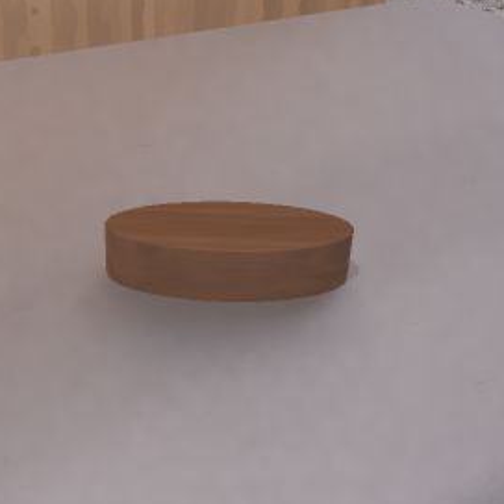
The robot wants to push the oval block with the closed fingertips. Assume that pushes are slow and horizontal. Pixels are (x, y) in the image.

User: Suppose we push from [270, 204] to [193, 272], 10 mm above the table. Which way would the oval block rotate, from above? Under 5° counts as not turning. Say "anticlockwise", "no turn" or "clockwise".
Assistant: anticlockwise
